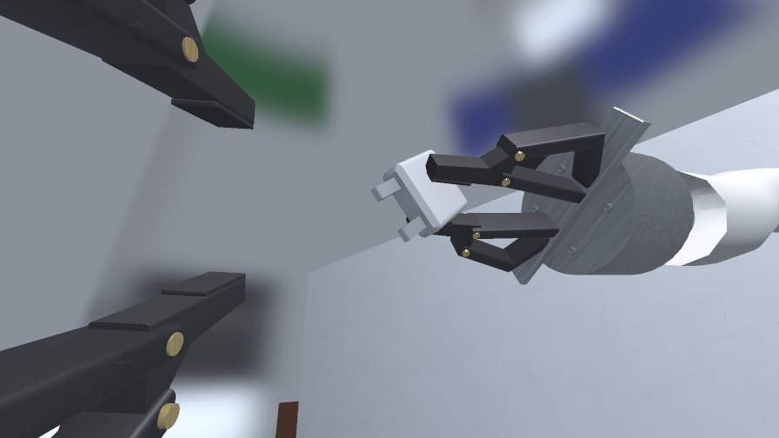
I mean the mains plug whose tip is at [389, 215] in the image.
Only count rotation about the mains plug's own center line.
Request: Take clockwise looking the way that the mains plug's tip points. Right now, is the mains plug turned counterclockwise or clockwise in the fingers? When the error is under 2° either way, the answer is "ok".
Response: Counterclockwise

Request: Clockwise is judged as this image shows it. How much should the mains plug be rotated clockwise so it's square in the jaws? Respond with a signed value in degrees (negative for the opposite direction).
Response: -30

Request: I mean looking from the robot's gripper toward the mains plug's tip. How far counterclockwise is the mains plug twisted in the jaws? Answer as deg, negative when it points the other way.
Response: 30
